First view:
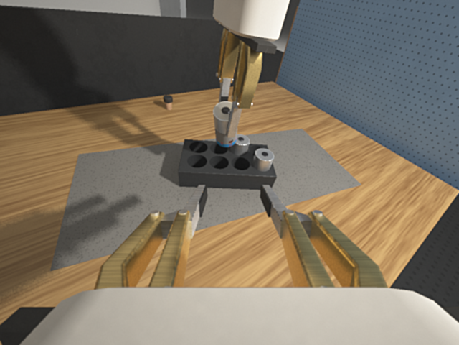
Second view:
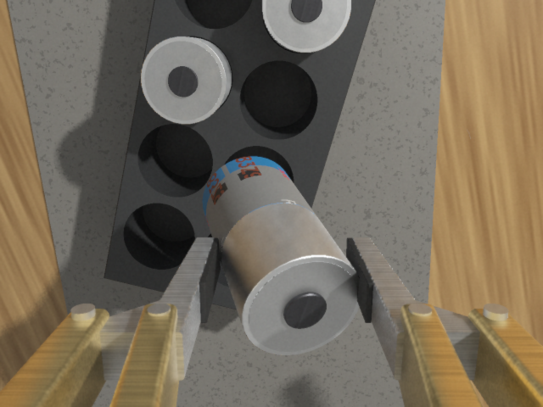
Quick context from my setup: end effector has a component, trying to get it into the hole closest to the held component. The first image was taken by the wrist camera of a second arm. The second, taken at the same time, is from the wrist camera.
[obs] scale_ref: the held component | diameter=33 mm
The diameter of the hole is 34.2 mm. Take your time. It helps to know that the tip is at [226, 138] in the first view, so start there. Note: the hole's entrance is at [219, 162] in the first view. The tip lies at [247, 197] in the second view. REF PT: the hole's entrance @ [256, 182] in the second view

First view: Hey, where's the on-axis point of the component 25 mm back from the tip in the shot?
[226, 128]

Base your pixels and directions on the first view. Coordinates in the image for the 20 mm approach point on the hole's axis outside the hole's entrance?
[220, 153]

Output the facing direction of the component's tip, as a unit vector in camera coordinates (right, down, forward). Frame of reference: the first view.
[-0.01, 0.41, 0.91]

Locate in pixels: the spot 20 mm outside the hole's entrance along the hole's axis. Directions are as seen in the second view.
[255, 194]

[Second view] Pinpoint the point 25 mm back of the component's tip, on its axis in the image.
[266, 234]

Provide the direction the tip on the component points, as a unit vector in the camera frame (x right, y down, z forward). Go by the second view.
[-0.28, -0.48, 0.83]

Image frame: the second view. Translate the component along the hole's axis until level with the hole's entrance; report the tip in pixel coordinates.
[253, 166]

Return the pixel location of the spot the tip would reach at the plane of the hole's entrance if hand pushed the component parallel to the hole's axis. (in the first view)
[223, 161]

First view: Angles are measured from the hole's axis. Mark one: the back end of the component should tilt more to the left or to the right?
right

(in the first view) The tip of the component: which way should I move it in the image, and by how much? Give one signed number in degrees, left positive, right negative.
5°

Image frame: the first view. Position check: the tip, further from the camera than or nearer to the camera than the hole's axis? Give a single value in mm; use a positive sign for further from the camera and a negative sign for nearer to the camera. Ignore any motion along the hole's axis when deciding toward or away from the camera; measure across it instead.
4.3

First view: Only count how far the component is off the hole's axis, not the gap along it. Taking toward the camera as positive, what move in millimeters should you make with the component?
4.3 mm

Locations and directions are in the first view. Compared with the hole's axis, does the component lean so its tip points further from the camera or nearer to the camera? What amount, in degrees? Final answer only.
further, 20°

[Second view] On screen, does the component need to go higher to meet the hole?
No

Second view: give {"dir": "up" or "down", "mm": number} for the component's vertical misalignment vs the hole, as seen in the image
{"dir": "up", "mm": 7.5}

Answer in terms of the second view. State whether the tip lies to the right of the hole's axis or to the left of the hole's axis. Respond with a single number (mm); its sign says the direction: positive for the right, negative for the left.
-1.7

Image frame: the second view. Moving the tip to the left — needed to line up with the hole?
no

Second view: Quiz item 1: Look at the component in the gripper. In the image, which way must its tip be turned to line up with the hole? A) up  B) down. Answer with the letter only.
B

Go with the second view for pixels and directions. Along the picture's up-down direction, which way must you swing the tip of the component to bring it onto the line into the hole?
Downward
